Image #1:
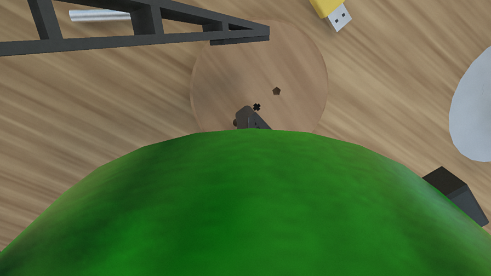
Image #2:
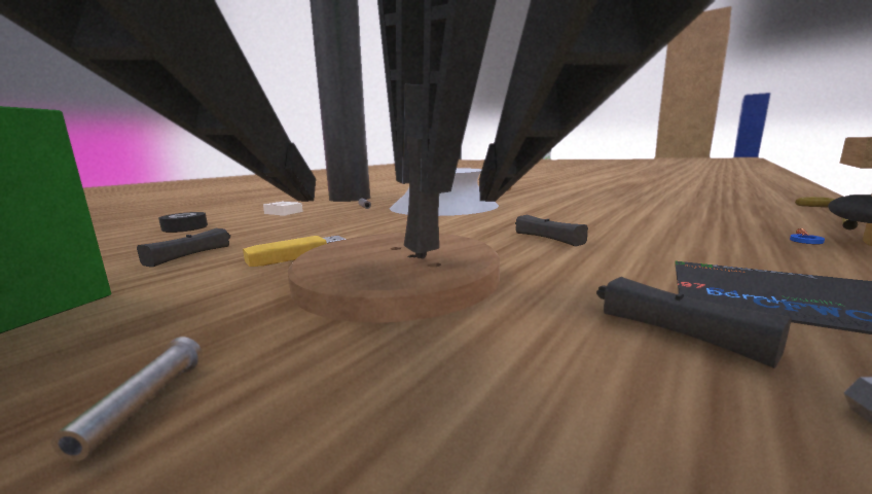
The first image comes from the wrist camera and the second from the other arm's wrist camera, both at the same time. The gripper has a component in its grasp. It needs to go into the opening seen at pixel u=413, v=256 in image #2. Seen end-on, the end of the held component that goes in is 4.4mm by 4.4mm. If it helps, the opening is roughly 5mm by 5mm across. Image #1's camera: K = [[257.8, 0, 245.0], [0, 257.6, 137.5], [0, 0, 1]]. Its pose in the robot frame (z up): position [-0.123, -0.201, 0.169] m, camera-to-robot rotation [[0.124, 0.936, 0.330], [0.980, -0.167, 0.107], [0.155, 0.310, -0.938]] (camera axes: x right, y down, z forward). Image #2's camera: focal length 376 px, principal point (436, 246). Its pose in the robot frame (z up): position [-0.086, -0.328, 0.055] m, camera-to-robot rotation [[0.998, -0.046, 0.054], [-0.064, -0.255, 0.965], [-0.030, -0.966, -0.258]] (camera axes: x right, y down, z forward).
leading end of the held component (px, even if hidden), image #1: (246, 114)
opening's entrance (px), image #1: (256, 107)
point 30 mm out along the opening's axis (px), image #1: (268, 118)
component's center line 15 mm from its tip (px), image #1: (247, 122)
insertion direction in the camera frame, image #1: [-0.16, -0.31, 0.94]
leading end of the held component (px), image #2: (421, 257)
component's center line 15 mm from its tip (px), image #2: (422, 222)
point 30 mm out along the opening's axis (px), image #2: (409, 185)
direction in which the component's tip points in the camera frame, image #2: [-0.06, 0.91, 0.40]
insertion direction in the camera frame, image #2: [0.03, 0.97, 0.26]
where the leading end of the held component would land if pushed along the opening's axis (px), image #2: (421, 260)
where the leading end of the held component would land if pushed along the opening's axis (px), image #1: (246, 113)
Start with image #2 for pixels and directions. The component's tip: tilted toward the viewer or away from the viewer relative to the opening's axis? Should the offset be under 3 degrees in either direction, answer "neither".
away
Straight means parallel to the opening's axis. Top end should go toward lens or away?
away
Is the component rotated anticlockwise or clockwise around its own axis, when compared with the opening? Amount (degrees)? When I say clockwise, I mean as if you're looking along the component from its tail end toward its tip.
Hard to tell from this view: somewhere between 27.0 degrees clockwise and 8.0 degrees anticlockwise. I'd look again from closer, or from another side.
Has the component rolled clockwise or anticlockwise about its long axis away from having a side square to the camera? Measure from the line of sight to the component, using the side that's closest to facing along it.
anticlockwise
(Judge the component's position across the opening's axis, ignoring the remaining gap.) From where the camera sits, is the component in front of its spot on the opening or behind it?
in front
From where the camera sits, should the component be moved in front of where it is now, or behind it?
behind
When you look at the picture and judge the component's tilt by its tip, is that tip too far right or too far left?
The tip is too far left.
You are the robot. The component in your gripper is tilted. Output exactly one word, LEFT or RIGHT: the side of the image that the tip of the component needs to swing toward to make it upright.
RIGHT
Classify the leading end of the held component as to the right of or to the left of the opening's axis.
right
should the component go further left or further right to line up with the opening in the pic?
further left
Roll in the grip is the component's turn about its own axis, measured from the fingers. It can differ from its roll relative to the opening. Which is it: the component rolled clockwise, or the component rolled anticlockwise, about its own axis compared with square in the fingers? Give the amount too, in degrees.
Can't tell exactly from this view: probably between 15.0 degrees clockwise and 19.0 degrees anticlockwise. A closer look or another angle would help.
